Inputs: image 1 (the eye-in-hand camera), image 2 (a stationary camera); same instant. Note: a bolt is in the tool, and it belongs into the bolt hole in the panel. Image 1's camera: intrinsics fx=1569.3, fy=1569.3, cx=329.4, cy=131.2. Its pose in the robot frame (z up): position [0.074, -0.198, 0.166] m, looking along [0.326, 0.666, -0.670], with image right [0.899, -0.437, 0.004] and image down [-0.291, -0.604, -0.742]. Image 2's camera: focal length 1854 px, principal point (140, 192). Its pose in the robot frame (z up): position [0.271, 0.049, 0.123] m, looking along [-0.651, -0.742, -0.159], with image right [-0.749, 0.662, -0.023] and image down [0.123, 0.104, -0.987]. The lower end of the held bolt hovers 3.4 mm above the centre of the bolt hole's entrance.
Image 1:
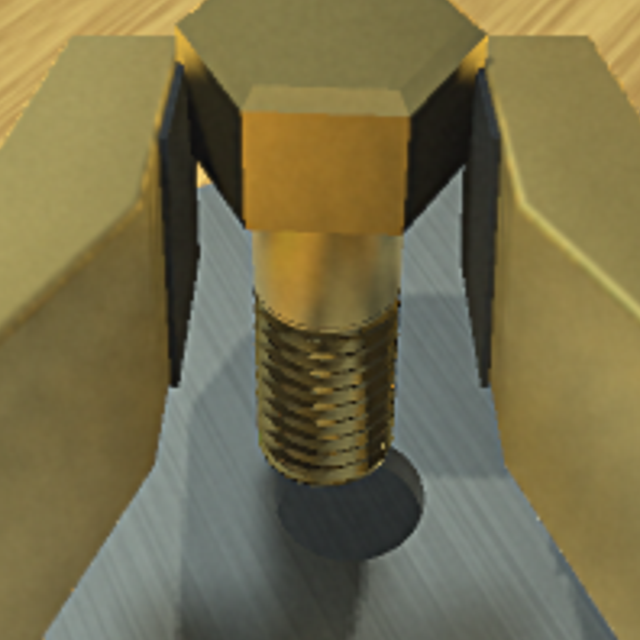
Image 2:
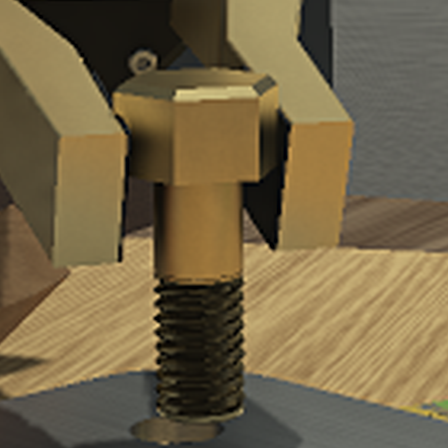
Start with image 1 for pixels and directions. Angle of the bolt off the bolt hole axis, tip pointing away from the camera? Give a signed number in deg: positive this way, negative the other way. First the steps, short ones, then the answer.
If it were straight, the bolt would be seen about 37° from end-on
It's seen about 40° from end-on
Its back end leans 40 - 37 = 3° further from the camera, so its tip points nearer to the camera
So: -3
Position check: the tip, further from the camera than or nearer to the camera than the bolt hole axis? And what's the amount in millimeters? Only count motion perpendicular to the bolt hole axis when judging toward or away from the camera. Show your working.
Image 1: tip at (324, 435), bolt hole at (349, 496)
Image 2: tip at (200, 410), bolt hole at (177, 429)
Let g be the gap along the axis, d the offset away from image 1's camera, and s the offset to the right in image 1
s ≈ -2.2 mm
In image 1 it looks 5.0 mm out along the axis: 0.57 g + 0.82 d + 0.01 s = 5.0
In image 2 it looks 2.4 mm out along the axis: 0.96 g - 0.27 d - 0.08 s = 2.4
Solving: g = 3.4 mm, d = 3.8 mm
So: further, 3.8 mm
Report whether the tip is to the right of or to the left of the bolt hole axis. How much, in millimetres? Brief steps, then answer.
Tip at (324, 435), bolt hole at (349, 496)
Gap along the axis ≈ 3.4 mm
Pushed straight in, it lands at (324, 459)
Its miss has a component of 25.3 px to the left
Scale that way ≈ 11.54 px/mm
Offset = 25.3 / 11.54 = 2.2 mm
So: left, 2.2 mm
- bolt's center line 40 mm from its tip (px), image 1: (330, 62)
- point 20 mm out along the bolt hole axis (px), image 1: (352, 344)
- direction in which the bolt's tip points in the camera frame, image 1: [-0.01, 0.78, 0.63]
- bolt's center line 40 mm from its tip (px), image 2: (197, 110)
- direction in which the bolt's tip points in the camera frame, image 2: [0.02, 0.98, 0.21]
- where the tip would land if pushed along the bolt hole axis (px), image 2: (201, 435)
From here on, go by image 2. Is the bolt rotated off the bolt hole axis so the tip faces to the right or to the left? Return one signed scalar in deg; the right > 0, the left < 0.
0
